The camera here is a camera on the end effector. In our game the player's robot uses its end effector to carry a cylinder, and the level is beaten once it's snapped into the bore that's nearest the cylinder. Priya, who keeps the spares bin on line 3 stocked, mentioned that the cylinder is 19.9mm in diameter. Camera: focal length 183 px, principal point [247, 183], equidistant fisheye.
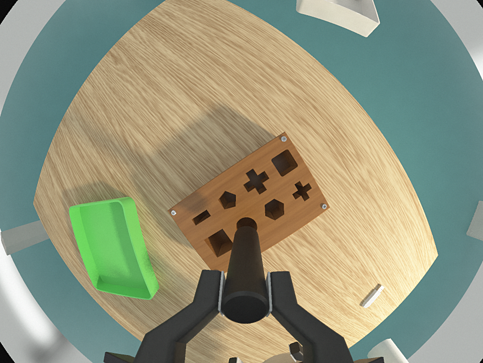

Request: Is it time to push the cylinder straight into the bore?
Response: Yes. It's lined up and straight, so push it straight in.
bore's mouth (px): [246, 227]
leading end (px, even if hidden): [246, 236]
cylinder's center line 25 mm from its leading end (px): [246, 249]
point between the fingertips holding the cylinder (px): [245, 277]
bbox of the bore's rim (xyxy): [235, 217, 257, 237]
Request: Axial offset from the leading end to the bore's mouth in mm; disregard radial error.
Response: Can't tell exactly at this size: probably 12 to 31 mm. A closer look would settle it.
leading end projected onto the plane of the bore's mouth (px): [246, 227]
